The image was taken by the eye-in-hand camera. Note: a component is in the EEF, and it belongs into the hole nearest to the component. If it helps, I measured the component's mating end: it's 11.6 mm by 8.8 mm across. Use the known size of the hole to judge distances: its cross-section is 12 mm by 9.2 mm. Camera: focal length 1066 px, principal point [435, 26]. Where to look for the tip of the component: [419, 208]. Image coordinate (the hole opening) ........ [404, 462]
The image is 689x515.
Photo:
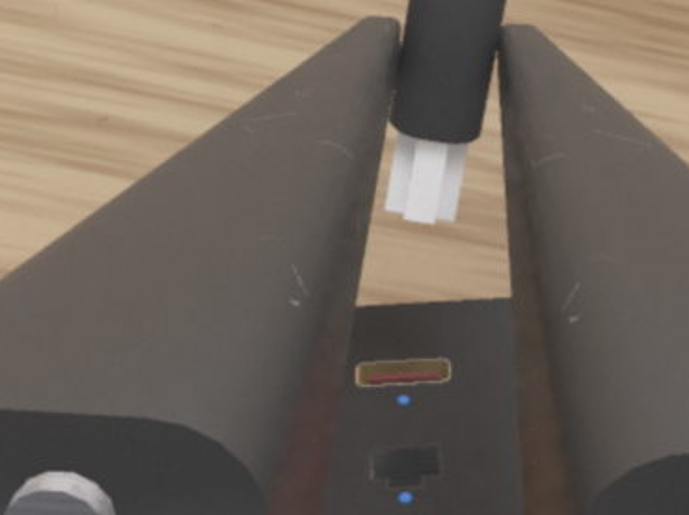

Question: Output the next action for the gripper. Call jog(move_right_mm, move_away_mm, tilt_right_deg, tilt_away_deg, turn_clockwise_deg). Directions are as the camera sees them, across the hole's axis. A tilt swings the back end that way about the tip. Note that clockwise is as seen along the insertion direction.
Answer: jog(-5.1, -6.7, -12, -4, -4)
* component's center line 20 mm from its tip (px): [439, 98]
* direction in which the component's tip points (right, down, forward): [-0.16, 0.95, 0.27]
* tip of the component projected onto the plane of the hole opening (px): [431, 434]
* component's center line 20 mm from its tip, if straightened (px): [414, 100]
